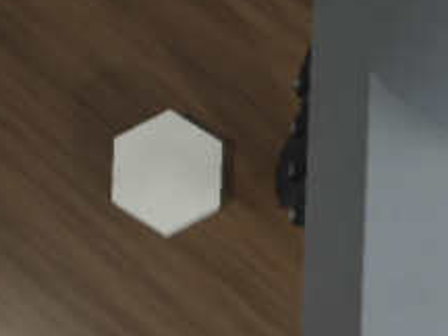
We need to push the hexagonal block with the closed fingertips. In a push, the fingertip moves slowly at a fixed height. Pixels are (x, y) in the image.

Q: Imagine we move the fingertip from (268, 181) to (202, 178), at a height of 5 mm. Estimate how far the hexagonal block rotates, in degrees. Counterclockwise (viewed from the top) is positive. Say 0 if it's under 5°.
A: 0
